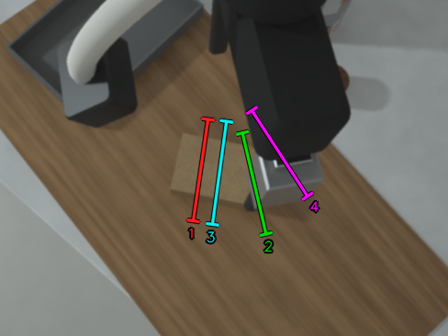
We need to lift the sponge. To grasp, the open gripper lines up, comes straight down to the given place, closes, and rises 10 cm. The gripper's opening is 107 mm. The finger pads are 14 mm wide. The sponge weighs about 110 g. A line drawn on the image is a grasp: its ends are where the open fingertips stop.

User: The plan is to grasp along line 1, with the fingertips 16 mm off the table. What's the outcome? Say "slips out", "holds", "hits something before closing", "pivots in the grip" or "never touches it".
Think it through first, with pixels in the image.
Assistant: Open fingertips: (193, 220) and (208, 119)
Way in: clear.
The fingers overlap it by 9 mm from their tips.
Width at the pads: 58 mm
Once gripped, the pads press on it head-on.
Weight: about 110 g
Center of mass: (220, 172), 21 mm horizontally from the middle of where it's gripped
The pads can hold that.
Answer: holds
